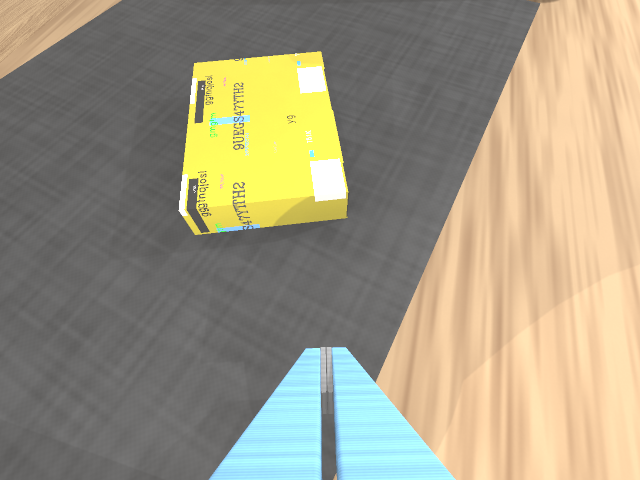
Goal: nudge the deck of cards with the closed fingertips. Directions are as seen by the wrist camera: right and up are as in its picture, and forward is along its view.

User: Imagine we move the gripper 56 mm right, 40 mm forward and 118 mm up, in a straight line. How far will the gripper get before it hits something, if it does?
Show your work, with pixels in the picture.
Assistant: Path of the gripper's tip: (326, 357) to (449, 60)
Height above the table: 14 mm to 37 mm
Nothing is in the way.
Answer: All the way

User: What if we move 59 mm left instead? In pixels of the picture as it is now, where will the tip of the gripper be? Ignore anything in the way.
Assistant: (147, 357)
